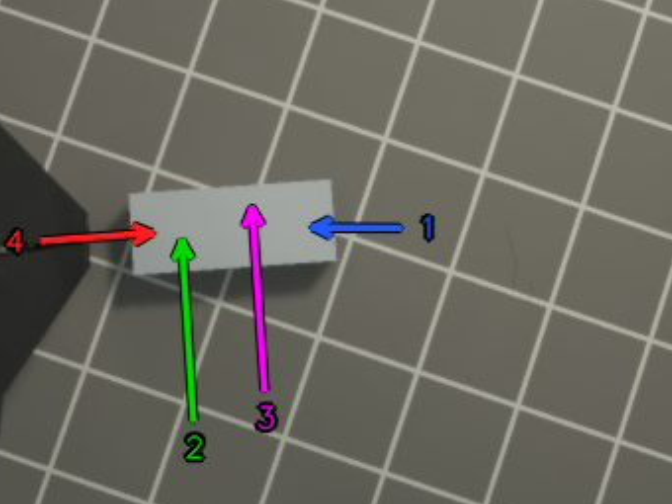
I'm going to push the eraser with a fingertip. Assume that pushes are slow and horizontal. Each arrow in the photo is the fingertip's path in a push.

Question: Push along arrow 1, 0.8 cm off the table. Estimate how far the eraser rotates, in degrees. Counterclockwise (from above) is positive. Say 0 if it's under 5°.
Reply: 0
